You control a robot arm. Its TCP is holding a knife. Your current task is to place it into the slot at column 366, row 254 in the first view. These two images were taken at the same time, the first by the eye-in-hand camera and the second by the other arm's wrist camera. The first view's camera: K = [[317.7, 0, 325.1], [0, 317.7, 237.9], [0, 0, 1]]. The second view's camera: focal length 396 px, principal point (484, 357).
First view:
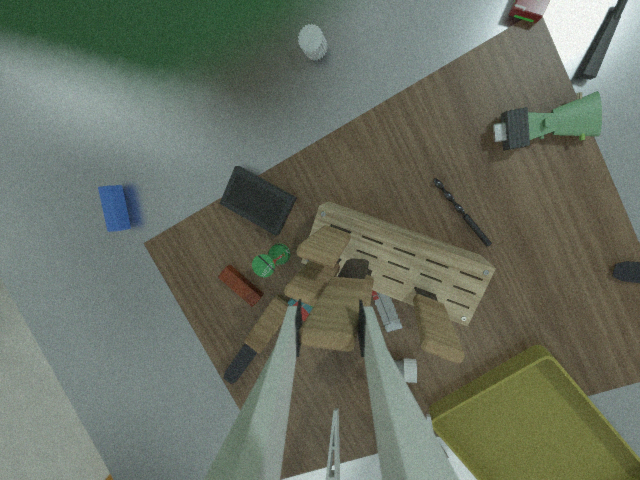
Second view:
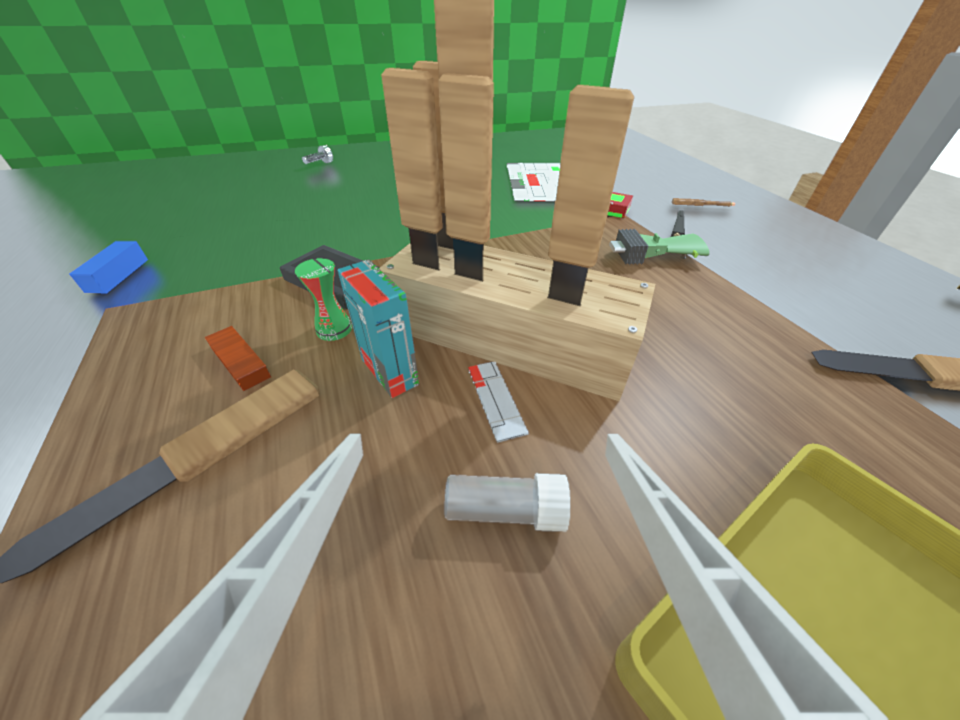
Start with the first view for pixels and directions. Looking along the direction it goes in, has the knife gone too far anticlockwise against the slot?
Yes

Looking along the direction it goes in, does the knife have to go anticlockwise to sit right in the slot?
No

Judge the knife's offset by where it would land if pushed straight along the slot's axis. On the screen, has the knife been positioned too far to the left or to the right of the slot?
It has been positioned too far to the left.

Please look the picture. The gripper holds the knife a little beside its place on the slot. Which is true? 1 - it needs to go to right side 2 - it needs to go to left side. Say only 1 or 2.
1

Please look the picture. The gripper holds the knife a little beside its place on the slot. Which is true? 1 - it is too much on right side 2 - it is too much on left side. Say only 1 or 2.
2
